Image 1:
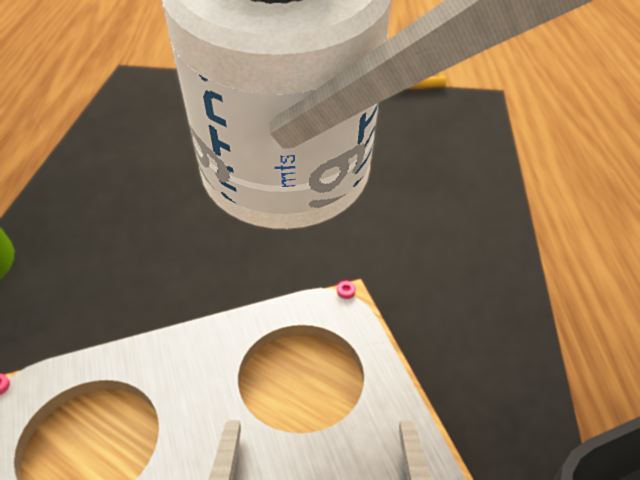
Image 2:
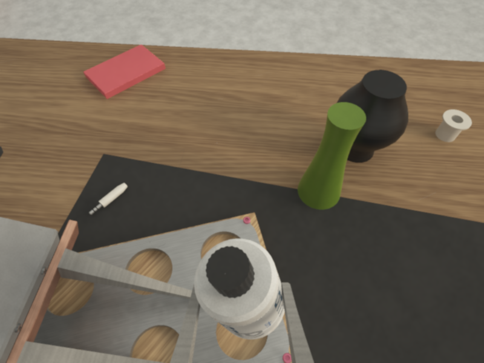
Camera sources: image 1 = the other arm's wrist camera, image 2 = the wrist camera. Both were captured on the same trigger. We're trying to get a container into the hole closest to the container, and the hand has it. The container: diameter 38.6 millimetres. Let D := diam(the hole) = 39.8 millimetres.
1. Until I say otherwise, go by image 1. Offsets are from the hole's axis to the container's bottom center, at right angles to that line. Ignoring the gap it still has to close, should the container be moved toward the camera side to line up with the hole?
Yes

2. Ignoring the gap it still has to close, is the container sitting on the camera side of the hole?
No

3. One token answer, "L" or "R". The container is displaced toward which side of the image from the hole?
L

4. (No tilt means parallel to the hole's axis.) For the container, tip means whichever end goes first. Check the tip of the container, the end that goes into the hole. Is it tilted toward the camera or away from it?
Away from it
